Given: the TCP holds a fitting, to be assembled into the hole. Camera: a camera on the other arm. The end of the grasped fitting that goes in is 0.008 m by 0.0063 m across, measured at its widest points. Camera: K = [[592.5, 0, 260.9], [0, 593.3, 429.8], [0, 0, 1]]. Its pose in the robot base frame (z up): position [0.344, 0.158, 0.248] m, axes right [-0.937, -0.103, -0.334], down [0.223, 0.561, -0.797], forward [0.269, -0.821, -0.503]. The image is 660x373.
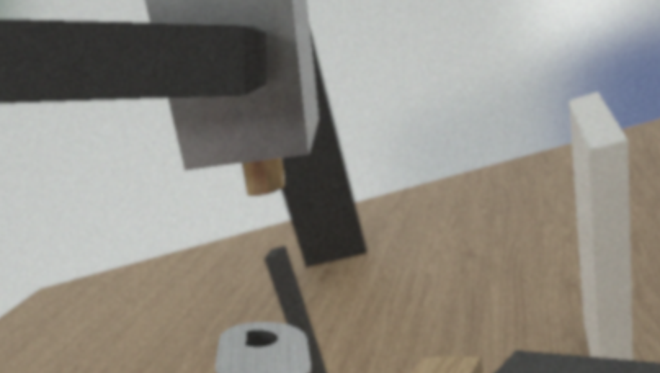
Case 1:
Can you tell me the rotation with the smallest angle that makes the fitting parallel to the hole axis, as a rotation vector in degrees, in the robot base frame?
[5, -9, 2]
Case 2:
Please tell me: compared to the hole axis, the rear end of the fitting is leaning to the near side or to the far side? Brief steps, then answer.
If it were straight, the fitting would be seen about 78° from end-on
It's seen about 73° from end-on
Its rear end leans 78 - 73 = 5° to the near side, so its tip points to the far side
Answer: Near side
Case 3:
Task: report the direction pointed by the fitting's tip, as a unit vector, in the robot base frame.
[0.19, -0.10, -0.98]
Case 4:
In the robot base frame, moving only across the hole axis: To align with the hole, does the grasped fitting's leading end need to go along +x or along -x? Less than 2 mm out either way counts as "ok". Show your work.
Move right ≈ -1.0 mm, along [-0.94, -0.11, -0.33]
Move to the far side ≈ 1.0 mm, along [0.10, -0.99, 0.04]
x: -1.0 × -0.94 + 1.0 × 0.1 = 1.0 mm
Answer: ok
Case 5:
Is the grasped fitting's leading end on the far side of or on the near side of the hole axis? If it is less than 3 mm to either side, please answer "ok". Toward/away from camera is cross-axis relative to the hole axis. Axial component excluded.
ok
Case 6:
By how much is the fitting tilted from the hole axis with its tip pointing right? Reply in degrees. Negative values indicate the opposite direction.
9
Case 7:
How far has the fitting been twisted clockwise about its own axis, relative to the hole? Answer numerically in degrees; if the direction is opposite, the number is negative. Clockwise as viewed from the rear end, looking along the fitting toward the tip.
8
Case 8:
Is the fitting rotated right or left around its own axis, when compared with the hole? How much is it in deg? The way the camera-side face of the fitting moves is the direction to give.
Left, 8°
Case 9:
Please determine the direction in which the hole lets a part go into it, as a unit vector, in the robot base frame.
[0.33, 0.00, -0.94]
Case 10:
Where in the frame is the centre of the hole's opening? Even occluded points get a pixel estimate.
(257, 338)
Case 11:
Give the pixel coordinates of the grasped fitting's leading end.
(262, 188)
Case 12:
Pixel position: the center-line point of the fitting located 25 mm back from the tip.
(235, 19)
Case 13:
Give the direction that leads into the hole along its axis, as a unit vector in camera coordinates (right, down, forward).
[0.00, 0.83, 0.56]
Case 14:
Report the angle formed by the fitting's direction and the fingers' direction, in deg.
82°
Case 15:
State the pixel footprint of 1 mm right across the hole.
4.8
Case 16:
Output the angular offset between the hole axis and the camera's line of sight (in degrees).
65°
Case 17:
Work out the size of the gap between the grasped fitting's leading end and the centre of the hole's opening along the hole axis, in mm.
29.4 mm
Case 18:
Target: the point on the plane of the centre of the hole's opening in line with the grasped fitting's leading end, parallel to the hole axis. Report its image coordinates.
(262, 340)
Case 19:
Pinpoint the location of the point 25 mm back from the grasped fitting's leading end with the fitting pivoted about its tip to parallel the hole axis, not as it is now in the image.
(262, 16)
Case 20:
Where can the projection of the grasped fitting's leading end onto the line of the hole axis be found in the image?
(256, 187)
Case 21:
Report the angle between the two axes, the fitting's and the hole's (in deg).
10°
